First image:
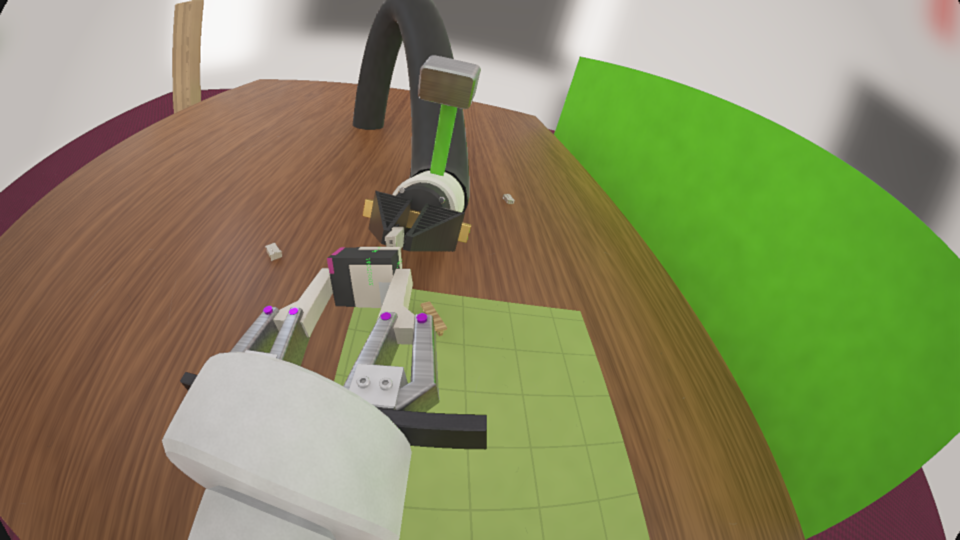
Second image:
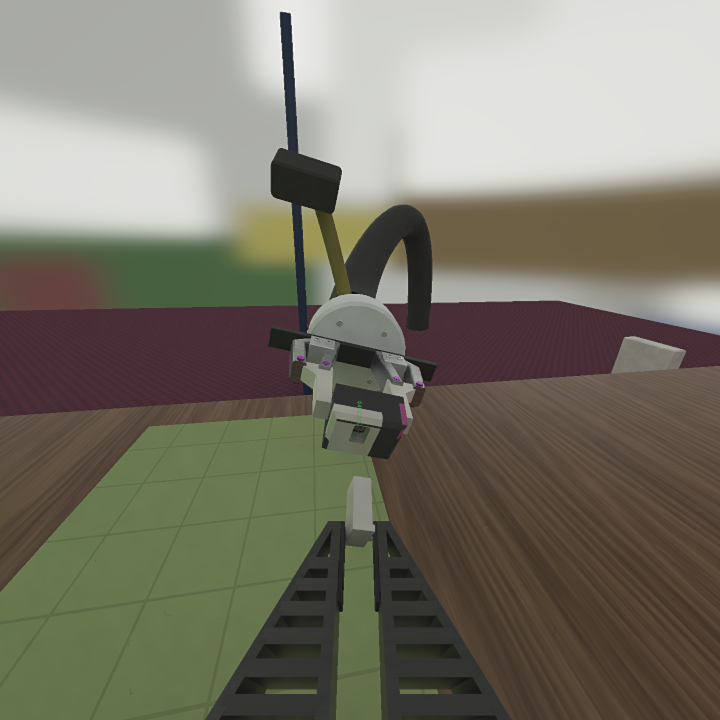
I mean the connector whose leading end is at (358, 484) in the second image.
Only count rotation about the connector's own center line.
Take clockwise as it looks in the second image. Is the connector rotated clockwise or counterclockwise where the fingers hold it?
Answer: clockwise
